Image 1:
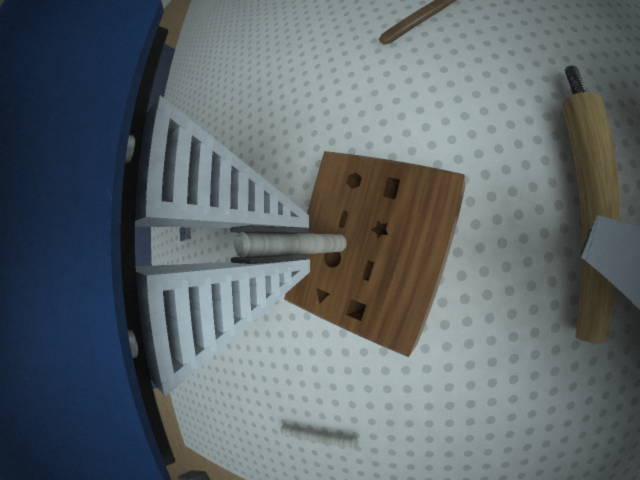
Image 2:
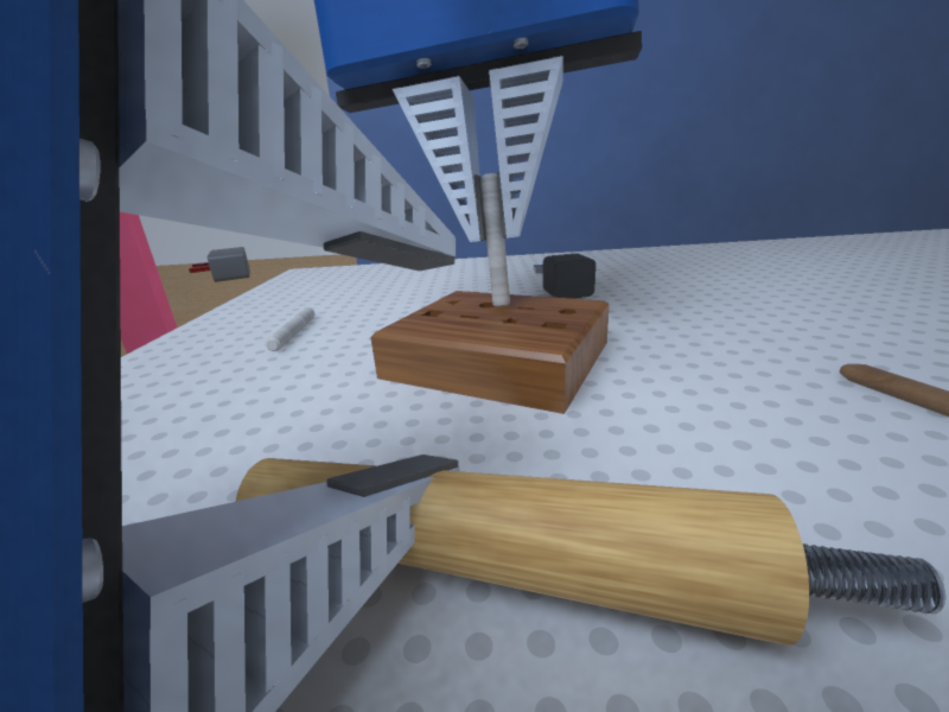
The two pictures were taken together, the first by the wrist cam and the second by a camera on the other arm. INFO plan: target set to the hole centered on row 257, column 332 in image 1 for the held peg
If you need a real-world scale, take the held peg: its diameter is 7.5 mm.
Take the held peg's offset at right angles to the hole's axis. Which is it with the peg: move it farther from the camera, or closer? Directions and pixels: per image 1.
Move it farther from the camera, 4 mm.
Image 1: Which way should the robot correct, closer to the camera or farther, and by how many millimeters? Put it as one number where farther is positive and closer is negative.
+4 mm
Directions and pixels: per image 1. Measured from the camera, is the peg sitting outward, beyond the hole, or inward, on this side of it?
Inward
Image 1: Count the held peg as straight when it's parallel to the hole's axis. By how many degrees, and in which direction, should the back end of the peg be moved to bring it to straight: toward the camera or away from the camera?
6°, toward the camera
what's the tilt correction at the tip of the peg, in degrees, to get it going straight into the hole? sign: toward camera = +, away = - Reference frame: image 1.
-6°
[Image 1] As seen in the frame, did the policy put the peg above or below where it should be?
Above
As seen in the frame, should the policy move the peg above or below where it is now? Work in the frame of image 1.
Below
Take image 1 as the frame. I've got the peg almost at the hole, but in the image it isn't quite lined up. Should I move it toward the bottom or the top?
bottom
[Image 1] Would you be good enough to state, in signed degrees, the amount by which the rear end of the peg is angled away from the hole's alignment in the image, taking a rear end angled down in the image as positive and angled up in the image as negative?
+5°
